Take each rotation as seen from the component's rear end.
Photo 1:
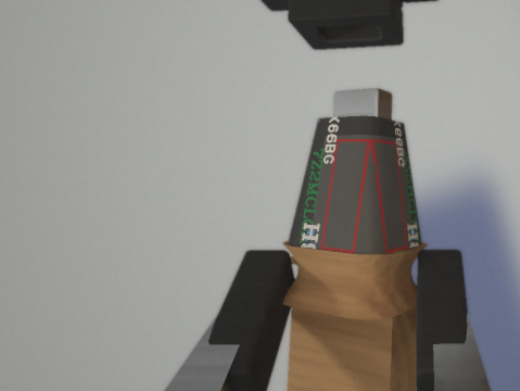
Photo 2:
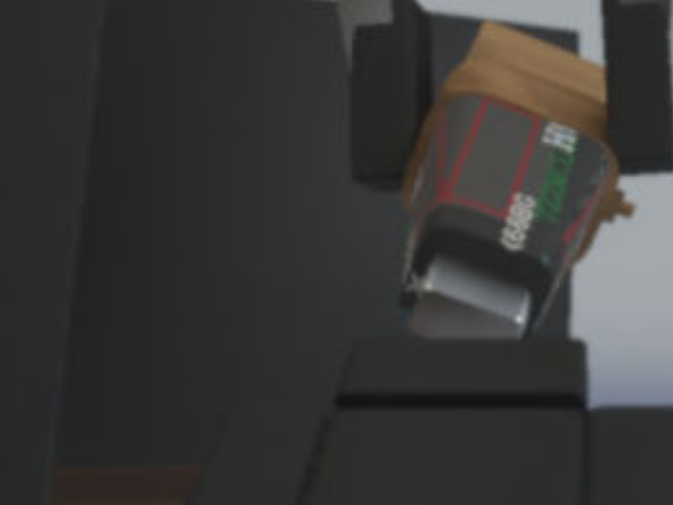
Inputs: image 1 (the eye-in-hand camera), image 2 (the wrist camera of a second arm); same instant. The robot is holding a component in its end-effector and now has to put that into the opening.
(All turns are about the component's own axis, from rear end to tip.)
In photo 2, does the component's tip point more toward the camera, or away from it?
Toward
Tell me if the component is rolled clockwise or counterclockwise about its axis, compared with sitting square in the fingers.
Counterclockwise
